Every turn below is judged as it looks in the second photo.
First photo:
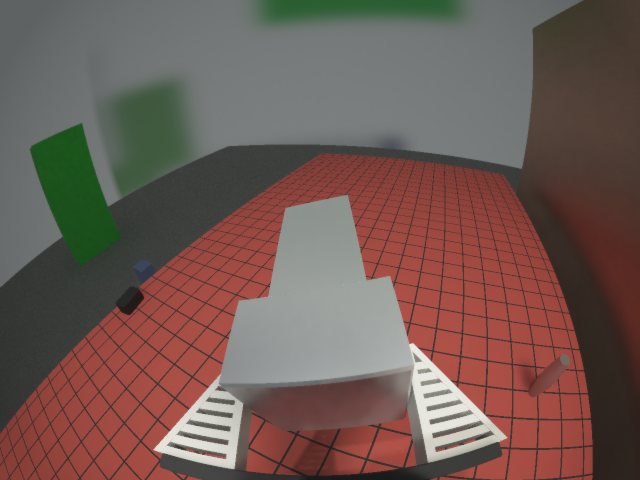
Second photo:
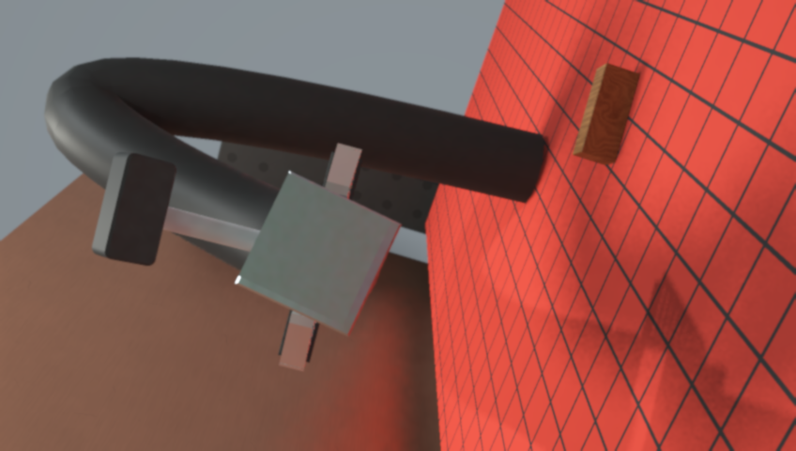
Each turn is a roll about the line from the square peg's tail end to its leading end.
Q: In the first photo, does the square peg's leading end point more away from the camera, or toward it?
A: Away
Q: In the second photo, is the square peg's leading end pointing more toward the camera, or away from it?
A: Toward
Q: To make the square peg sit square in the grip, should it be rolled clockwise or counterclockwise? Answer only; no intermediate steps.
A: Counterclockwise
